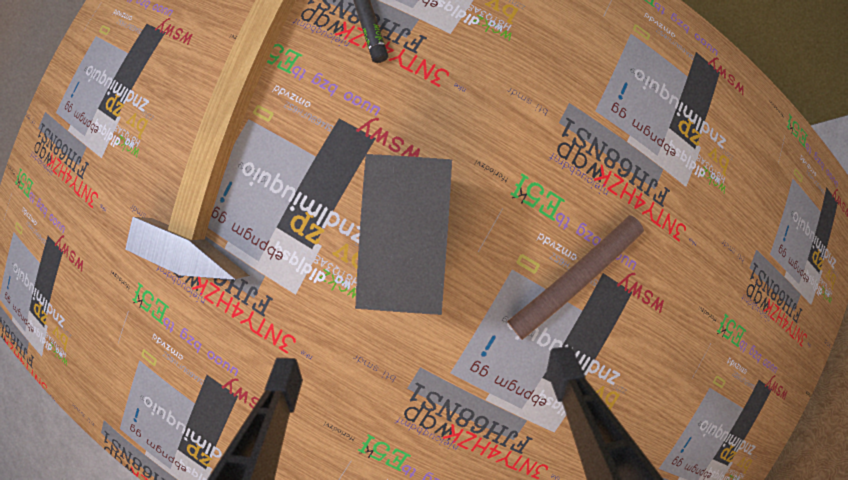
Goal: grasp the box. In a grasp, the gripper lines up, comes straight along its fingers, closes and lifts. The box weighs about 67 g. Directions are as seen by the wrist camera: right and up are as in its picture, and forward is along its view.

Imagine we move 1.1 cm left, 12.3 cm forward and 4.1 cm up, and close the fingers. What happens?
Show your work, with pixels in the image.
Open fingertips: [340, 241] and [471, 236]
Their height above the table: 3.4 cm
Way in: clear.
The fingers overlap it by 4.3 cm from their tips.
Width at the pads: 4.7 cm
Once gripped, the pads press on it about 5° from head-on.
Weight: about 67 g
Center of mass: [405, 234]
The pads can hold that.
Answer: It's held firmly, and lifts cleanly.

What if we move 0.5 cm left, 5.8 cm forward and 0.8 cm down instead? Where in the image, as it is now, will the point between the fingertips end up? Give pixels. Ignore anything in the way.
[413, 346]

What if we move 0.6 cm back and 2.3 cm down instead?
[424, 439]

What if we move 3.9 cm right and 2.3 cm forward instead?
[525, 346]

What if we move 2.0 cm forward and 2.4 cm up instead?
[424, 285]

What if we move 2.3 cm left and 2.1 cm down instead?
[355, 425]

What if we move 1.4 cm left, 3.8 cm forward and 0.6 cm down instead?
[389, 354]

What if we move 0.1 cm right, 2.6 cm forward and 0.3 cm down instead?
[428, 355]

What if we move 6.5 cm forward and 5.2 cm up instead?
[424, 215]
